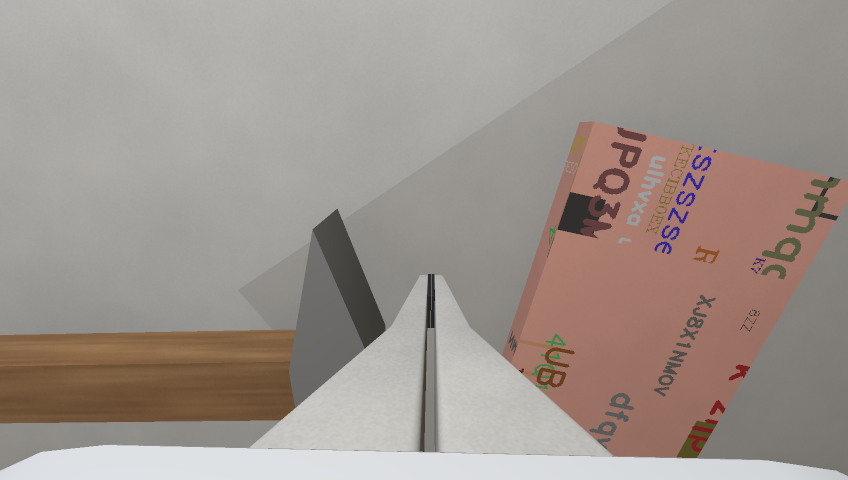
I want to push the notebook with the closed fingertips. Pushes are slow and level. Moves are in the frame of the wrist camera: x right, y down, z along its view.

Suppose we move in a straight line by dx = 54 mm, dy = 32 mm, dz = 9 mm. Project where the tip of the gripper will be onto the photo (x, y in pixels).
(553, 359)

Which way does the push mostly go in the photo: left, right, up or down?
right

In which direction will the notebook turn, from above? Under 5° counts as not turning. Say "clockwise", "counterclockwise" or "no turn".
counterclockwise
